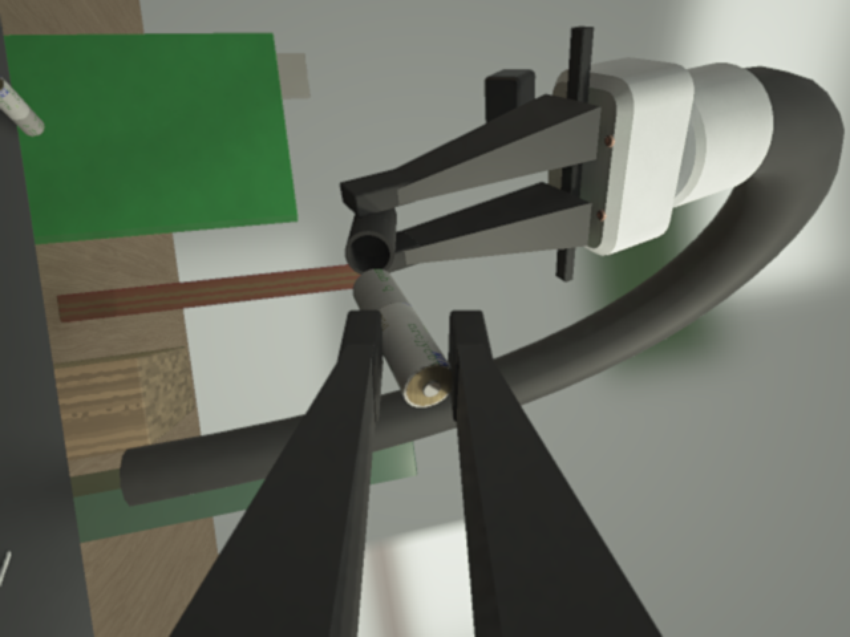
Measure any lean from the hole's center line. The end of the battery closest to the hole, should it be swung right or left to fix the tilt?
It should be swung right.
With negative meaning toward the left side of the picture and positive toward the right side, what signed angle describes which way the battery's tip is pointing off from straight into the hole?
-21°
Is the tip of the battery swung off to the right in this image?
No.
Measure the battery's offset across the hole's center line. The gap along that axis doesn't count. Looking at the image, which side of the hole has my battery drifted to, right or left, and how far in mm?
Right, 3.1 mm
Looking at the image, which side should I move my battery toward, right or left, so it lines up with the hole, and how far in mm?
Left, 3.1 mm
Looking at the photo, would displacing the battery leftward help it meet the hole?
Yes
